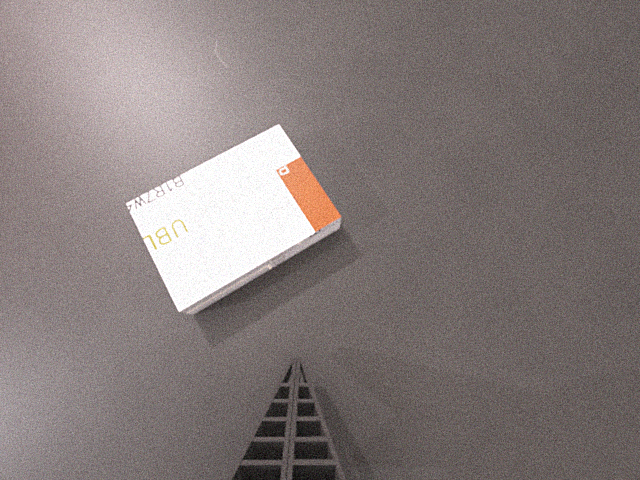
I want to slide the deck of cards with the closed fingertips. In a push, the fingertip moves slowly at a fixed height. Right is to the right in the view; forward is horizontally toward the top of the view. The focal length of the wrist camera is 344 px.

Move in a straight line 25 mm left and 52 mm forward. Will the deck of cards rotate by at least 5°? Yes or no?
No
